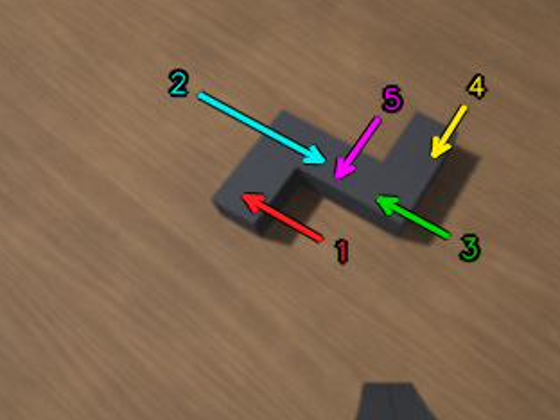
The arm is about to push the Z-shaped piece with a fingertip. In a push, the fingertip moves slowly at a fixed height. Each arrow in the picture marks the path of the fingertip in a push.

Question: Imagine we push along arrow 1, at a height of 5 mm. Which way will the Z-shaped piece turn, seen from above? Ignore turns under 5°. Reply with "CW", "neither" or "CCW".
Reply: CW
